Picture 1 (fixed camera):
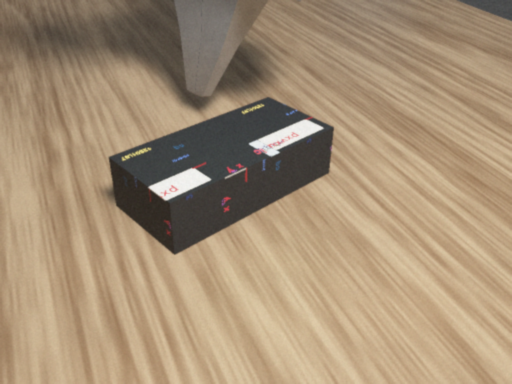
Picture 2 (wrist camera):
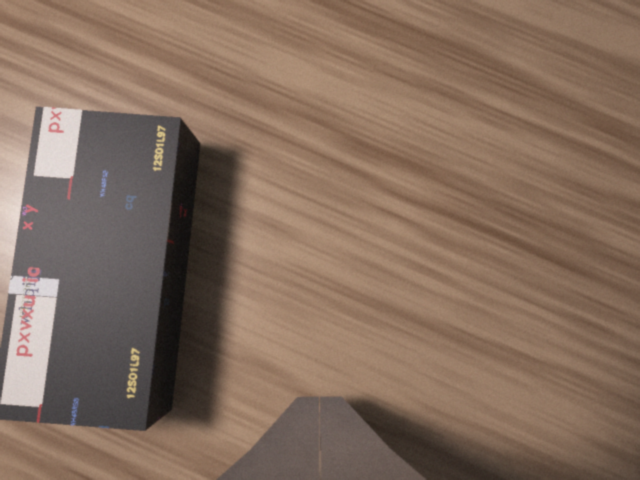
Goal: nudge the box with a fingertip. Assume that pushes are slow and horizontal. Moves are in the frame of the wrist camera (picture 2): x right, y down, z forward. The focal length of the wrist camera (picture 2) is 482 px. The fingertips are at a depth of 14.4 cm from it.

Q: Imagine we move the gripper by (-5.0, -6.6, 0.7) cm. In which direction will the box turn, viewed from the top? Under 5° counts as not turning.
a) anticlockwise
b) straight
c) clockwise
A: a

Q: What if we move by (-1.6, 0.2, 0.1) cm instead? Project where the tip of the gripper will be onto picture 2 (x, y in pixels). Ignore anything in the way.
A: (266, 408)
